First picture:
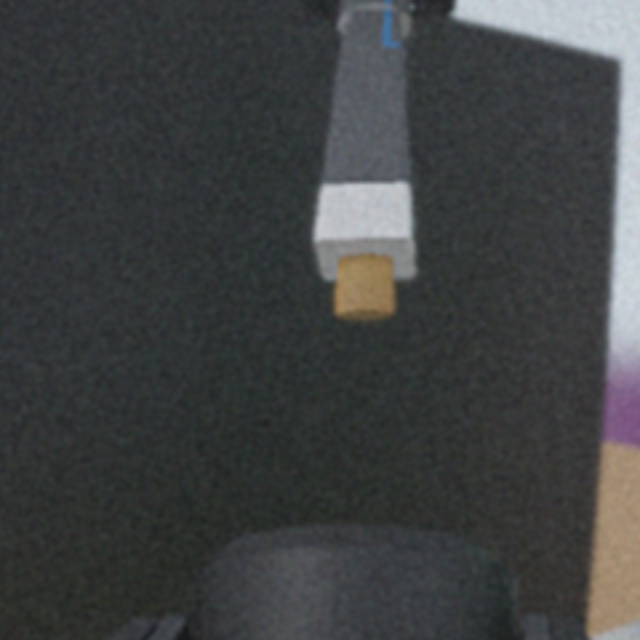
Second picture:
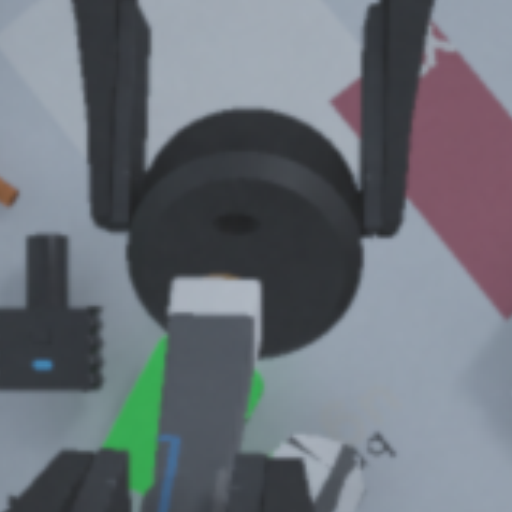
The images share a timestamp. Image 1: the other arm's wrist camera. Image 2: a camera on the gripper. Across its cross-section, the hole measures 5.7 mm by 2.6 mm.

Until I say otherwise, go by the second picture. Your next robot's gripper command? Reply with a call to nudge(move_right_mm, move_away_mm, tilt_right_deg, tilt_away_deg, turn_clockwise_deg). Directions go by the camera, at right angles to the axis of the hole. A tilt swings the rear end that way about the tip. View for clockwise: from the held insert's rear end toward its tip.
nudge(0.8, 3.2, 0, 0, 0)
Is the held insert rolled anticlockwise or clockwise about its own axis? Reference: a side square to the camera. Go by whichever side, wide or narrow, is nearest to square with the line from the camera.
anticlockwise
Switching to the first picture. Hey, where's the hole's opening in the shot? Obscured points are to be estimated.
[358, 543]
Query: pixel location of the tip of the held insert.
[364, 314]
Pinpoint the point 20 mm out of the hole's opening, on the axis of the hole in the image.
[363, 325]
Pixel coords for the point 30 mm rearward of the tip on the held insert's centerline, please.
[373, 55]
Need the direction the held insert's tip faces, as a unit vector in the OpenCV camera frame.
[0.00, 0.97, -0.25]
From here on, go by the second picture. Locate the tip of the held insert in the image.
[220, 283]
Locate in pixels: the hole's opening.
[236, 224]
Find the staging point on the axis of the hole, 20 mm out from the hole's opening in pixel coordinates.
[224, 314]
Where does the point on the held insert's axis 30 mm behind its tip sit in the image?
[194, 473]
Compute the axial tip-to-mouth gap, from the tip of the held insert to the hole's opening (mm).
19.5 mm
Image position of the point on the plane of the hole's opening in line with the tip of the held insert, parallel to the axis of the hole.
[232, 198]
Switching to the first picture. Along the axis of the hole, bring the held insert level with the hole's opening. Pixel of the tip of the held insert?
[359, 533]
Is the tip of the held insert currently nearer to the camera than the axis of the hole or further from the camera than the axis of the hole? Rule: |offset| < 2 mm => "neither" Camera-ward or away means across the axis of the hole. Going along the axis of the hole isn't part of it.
nearer
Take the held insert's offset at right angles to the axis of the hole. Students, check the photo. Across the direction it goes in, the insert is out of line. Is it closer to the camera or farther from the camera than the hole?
Closer
